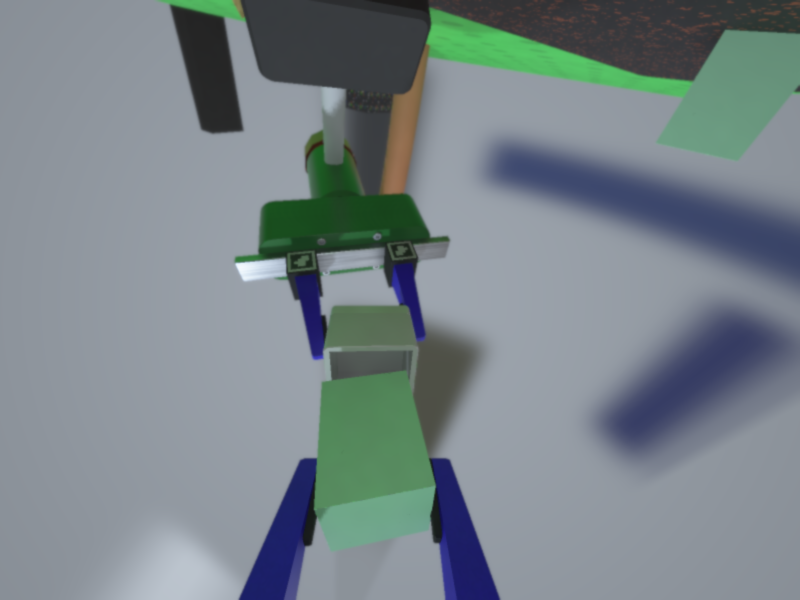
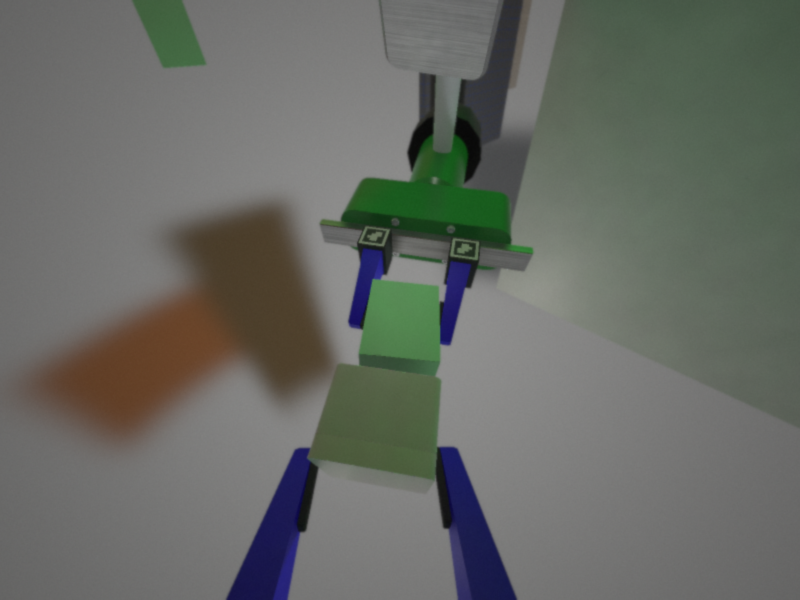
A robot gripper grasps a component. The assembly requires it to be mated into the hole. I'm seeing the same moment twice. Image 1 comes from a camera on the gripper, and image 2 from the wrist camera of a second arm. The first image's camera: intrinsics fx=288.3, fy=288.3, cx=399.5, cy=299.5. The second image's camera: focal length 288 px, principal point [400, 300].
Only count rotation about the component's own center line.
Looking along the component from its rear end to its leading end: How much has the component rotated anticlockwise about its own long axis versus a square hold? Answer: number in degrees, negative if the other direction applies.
4
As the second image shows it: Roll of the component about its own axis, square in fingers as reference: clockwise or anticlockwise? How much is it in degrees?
clockwise, 4 degrees
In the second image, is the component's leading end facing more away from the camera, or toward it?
toward
